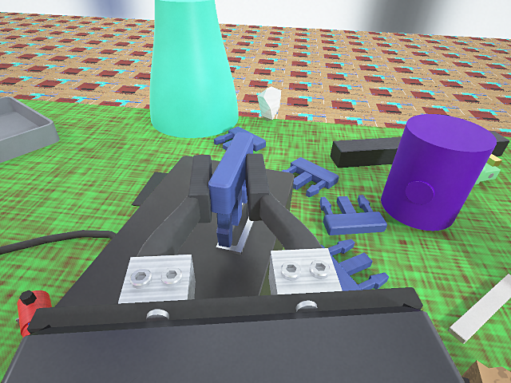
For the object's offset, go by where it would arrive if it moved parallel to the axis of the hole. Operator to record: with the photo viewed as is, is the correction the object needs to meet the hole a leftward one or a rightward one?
Rightward
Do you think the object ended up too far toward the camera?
Yes
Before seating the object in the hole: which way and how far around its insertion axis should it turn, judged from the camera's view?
clockwise 3°
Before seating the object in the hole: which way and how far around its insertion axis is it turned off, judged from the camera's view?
counterclockwise 3°
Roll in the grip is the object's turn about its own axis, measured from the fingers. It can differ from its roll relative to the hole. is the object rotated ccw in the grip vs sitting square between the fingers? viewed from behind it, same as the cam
no
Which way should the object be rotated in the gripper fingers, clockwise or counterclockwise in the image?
Counterclockwise
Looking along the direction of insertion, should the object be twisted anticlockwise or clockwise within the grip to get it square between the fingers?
anticlockwise
